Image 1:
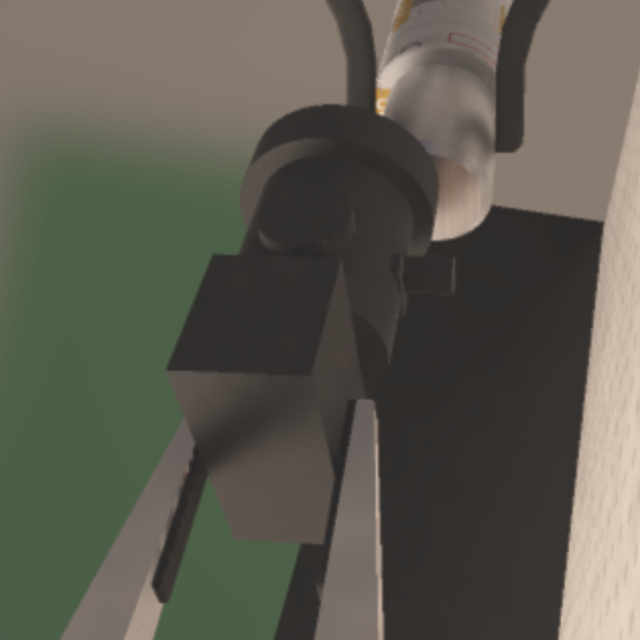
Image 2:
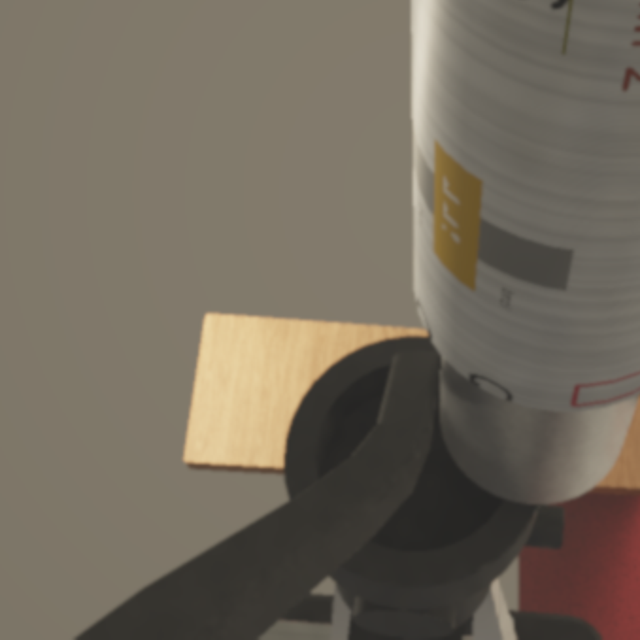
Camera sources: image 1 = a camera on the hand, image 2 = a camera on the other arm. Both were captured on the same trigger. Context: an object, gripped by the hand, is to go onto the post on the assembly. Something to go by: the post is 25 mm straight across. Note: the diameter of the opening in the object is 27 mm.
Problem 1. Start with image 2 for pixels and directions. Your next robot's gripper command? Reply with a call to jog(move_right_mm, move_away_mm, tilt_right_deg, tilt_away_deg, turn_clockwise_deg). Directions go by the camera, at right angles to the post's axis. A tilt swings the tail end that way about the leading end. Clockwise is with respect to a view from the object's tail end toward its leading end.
jog(15.3, 5.0, 1, -3, 0)
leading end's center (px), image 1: [347, 181]
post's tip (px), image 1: [428, 198]
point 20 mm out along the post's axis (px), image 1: [418, 266]
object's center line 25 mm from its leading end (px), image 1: [321, 273]
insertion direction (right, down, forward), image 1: [0.04, -0.66, 0.75]
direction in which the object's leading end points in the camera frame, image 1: [0.05, -0.69, 0.72]
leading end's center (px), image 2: [415, 450]
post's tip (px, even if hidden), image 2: [531, 421]
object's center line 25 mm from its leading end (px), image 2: [414, 514]
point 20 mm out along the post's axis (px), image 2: [520, 483]
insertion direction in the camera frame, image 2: [0.02, -0.64, -0.77]
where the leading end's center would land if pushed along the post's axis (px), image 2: [415, 445]
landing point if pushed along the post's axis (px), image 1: [348, 176]
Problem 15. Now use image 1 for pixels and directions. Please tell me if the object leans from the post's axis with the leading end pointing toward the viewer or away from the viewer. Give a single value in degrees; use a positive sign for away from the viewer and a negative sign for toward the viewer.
-2.8
